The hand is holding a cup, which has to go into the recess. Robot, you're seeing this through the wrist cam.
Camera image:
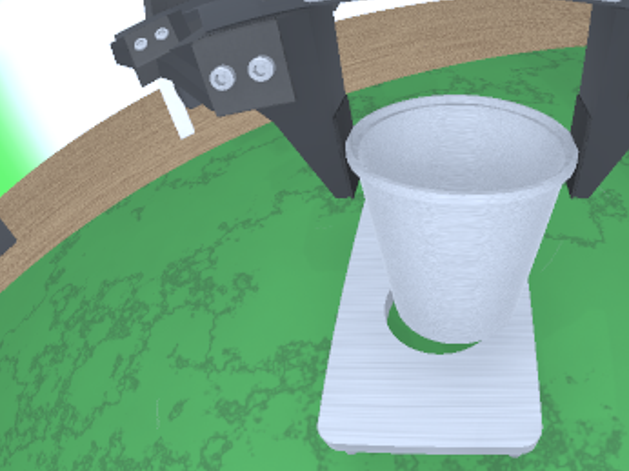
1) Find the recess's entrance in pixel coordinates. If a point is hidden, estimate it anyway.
(441, 304)

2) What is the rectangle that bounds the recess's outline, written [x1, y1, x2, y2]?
[384, 263, 498, 353]

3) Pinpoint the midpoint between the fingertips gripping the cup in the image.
(462, 181)

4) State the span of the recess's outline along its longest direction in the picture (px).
115

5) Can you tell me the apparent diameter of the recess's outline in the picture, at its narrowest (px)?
91

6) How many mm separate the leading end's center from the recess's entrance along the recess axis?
13.1 mm

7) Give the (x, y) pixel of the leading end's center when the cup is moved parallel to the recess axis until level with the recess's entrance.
(456, 321)

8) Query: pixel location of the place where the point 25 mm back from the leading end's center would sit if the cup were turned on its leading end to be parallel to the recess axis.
(455, 230)

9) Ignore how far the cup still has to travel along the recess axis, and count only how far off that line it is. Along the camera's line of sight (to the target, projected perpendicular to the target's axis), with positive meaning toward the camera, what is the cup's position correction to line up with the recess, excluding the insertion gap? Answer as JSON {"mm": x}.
{"mm": -6.7}

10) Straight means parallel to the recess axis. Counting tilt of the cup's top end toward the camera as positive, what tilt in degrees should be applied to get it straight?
4°

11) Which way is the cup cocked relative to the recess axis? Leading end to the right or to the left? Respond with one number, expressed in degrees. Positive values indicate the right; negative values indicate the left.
-2

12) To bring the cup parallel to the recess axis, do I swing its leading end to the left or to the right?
right

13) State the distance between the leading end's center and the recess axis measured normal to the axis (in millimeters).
8.1
